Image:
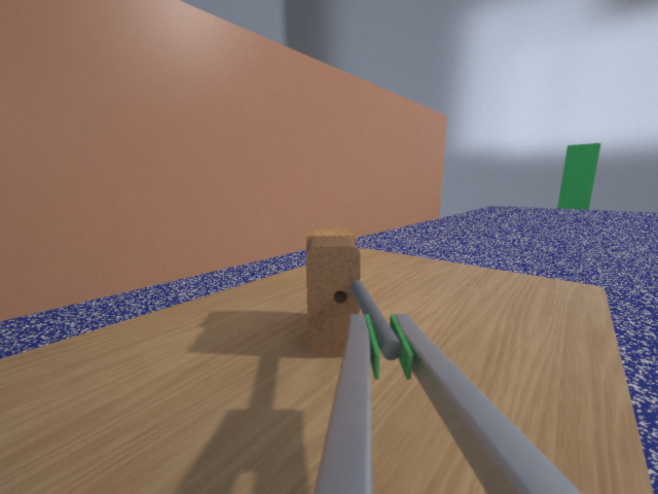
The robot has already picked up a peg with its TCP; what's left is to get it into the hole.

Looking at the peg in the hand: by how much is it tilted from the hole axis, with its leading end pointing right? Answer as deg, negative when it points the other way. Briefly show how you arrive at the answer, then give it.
Leading end at (356, 286)
50 mm back along its center line: (377, 324)
If it were straight, that would be at (371, 325)
The difference has a component of 6.6 px right
At about 2.21 px/mm, that's 6.6 / 2.21 = 3.0 mm
Its back end leans asin(3.0 / 50) = 3° that way, so its leading end points left
So: -3
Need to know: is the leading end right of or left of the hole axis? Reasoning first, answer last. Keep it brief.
Leading end at (356, 286), hole at (340, 296)
Gap along the axis ≈ 1.3 mm
Pushed straight in, it lands at (356, 285)
Its miss has a component of 18.6 px right
Scale that way ≈ 1.59 px/mm
Offset = 18.6 / 1.59 = 11.7 mm
So: Right
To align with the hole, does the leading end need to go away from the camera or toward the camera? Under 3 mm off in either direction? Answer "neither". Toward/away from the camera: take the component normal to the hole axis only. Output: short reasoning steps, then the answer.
Leading end at (356, 286), hole at (340, 296)
Gap along the axis ≈ 1.3 mm
Pushed straight in, it lands at (356, 285)
Its miss has a component of 6.6 px toward the camera
Scale that way ≈ 1.49 px/mm
Offset = 6.6 / 1.49 = 4.4 mm
So: Away
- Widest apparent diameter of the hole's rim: 14 px
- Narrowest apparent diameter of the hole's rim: 13 px
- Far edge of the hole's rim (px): (342, 303)
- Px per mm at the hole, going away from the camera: 1.5
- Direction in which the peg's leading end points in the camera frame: [-0.10, -0.21, 0.97]
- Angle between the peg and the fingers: 6 degrees
